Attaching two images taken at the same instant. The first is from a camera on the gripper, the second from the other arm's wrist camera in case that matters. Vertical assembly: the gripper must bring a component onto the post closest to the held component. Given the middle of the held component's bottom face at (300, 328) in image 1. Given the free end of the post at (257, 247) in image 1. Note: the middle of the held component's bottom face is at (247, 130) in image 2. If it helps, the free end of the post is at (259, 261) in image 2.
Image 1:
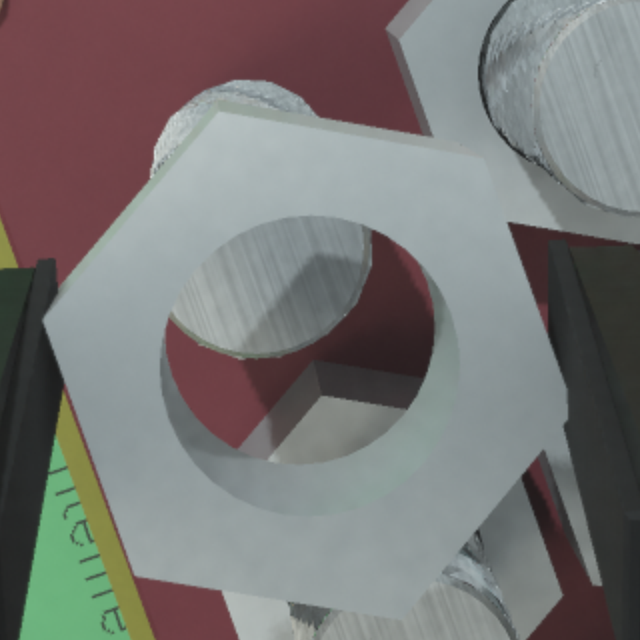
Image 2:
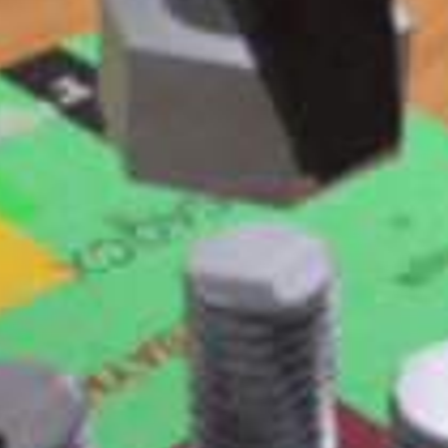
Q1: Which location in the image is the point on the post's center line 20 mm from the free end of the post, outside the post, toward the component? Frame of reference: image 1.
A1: (264, 291)
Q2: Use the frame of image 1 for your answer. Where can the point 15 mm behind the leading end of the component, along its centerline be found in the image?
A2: (309, 361)
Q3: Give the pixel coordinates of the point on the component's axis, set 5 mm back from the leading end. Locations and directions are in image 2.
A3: (248, 92)
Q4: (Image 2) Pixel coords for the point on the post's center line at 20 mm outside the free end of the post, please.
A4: (258, 124)
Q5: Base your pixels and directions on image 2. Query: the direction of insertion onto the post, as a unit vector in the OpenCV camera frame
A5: [-0.02, 0.84, 0.54]
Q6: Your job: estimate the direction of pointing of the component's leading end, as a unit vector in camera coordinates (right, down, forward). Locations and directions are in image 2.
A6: [-0.06, 0.85, 0.52]
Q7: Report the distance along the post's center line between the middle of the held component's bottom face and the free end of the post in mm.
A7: 21 mm
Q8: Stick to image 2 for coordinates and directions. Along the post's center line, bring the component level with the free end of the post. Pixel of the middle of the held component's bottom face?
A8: (248, 278)
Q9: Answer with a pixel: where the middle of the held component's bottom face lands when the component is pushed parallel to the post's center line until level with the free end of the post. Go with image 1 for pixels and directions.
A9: (288, 278)
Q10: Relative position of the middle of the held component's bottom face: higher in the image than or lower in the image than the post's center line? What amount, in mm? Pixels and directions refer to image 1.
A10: lower, 3 mm
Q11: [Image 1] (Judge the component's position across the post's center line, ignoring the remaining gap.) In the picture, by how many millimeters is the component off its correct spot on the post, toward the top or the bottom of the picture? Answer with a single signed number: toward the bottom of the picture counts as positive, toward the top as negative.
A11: +3 mm
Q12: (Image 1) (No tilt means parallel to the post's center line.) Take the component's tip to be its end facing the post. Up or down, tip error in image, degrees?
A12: Down 3°
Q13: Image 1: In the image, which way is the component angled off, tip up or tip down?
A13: Tip down
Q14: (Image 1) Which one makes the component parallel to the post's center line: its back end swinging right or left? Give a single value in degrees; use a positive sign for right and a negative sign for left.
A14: 0
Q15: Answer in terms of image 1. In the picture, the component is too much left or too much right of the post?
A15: Too much right
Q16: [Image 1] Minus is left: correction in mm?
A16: -3 mm
